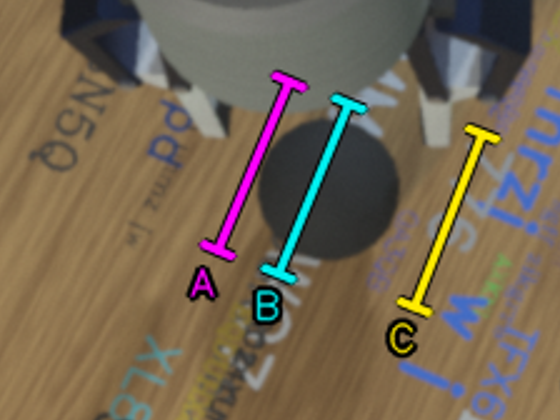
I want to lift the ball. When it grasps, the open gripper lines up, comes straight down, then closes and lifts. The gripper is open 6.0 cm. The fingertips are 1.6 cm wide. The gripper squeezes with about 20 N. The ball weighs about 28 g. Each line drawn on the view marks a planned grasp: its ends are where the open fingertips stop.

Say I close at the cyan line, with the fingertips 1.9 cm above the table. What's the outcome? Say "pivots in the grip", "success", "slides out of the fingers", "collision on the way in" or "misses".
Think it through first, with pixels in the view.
Open fingertips: (278, 273) and (348, 103)
Way in: clear.
The fingers overlap it by 2.6 cm from their tips.
Width at the pads: 4.4 cm
Once gripped, the pads press on it head-on.
Weight: about 28 g
Center of mass: (328, 189), 0.5 cm horizontally from the middle of where it's gripped
The pads can hold that.
Answer: success
